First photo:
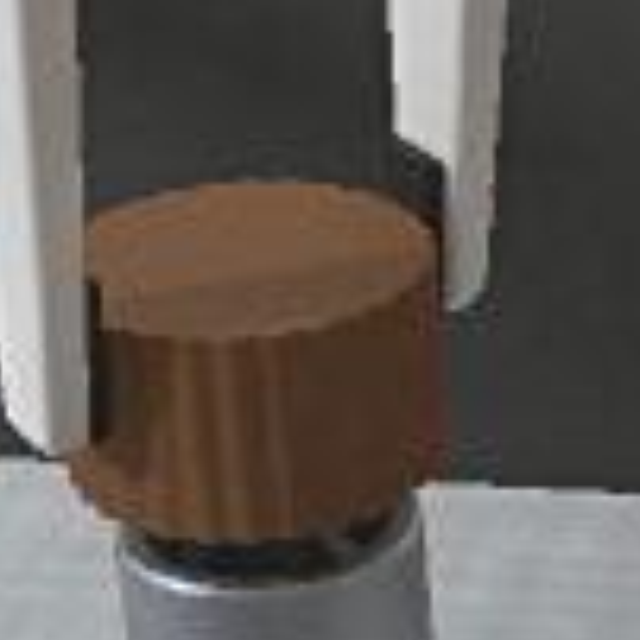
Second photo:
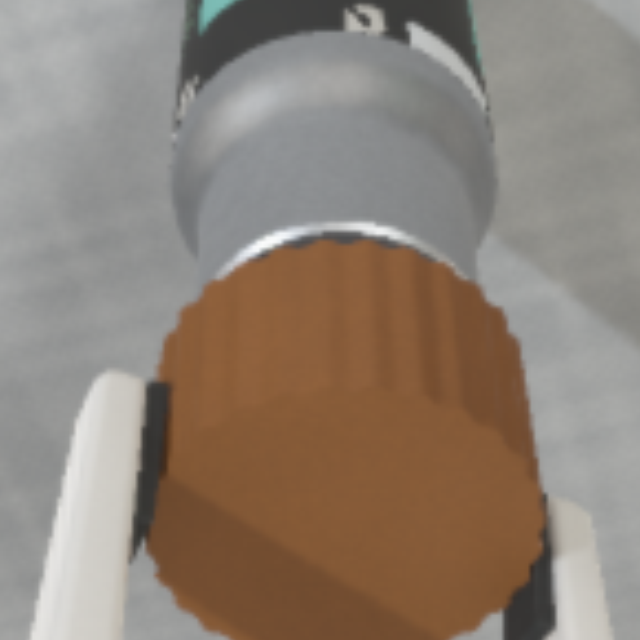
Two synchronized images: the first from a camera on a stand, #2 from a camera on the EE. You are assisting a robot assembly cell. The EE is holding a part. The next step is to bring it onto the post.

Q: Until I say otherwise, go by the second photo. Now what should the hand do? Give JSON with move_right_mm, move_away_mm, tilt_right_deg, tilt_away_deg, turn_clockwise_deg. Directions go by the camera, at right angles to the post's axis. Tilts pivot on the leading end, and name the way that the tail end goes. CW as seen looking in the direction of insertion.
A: {"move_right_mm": 0.0, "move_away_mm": 0.2, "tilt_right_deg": 0, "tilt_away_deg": 0, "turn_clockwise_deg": 0}
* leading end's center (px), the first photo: [259, 454]
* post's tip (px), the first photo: [268, 517]
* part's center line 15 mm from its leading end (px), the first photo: [243, 292]
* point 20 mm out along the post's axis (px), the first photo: [246, 304]
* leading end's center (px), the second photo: [340, 387]
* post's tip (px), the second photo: [339, 345]
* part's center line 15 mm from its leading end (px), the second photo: [344, 509]
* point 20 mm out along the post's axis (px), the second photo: [344, 501]
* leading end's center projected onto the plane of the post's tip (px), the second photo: [338, 343]
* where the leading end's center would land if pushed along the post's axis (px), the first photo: [266, 517]
